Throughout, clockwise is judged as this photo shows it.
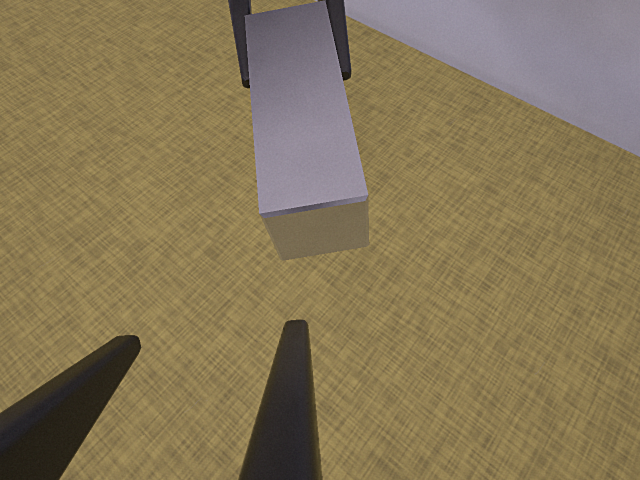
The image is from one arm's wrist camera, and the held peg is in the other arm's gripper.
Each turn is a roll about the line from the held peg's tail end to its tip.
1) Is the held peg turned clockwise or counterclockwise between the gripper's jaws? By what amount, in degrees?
Counterclockwise, 7.0°
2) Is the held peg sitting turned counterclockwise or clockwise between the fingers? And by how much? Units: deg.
Counterclockwise, 7.0°
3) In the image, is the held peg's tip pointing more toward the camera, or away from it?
Toward
